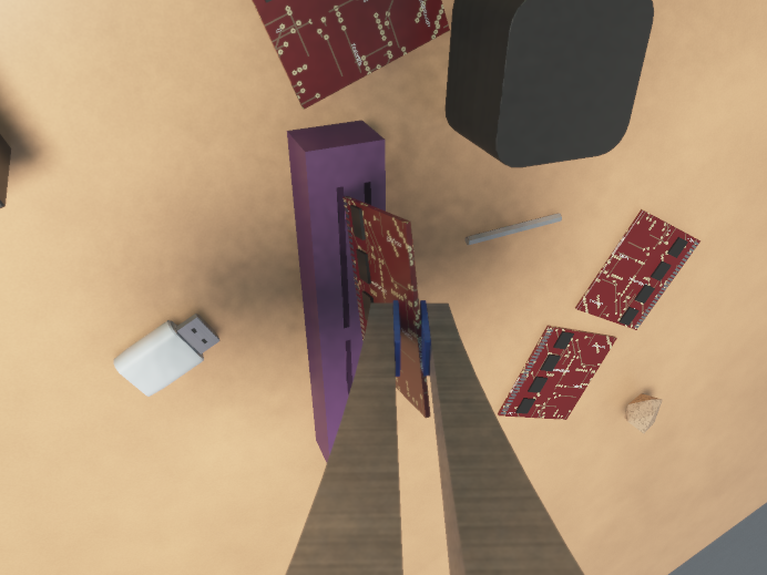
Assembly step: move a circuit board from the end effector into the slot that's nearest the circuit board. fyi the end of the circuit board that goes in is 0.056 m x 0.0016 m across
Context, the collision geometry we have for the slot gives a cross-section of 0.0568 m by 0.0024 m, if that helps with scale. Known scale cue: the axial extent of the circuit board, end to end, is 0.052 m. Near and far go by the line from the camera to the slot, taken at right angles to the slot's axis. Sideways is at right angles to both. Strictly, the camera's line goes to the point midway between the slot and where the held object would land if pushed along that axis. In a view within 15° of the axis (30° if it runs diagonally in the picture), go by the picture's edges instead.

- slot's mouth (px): [343, 262]
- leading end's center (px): [356, 279]
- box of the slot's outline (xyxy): [336, 186, 349, 328]
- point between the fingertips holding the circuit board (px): [409, 316]
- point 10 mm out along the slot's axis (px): [353, 276]
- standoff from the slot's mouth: 12.0 mm
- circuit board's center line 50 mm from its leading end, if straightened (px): [421, 367]
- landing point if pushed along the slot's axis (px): [344, 262]

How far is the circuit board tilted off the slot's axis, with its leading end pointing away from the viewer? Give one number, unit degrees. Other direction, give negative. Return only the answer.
15

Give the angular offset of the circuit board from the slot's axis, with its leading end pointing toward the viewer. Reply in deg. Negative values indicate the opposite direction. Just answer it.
-15
